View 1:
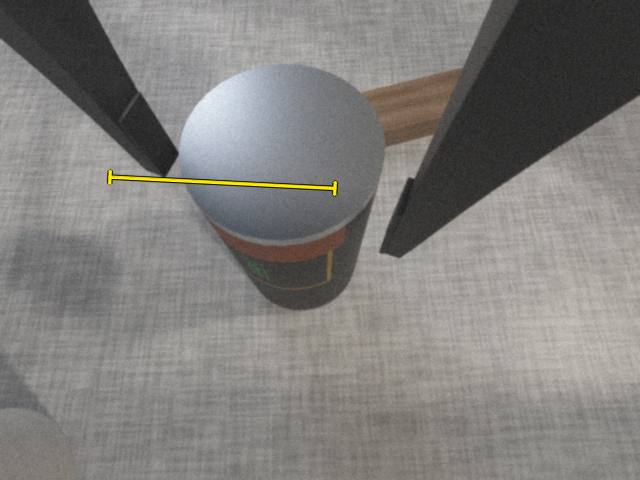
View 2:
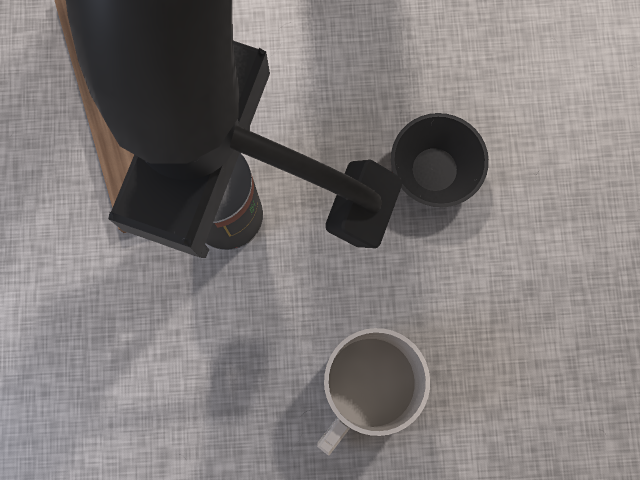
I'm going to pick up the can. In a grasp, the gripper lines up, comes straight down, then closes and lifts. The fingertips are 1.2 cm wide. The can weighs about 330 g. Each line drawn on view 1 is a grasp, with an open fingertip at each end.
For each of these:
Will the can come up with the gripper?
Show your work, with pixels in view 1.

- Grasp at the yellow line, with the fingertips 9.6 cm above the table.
Open fingertips: (109, 177) and (334, 188)
Way in: a finger hits the can at (342, 134).
Answer: No.
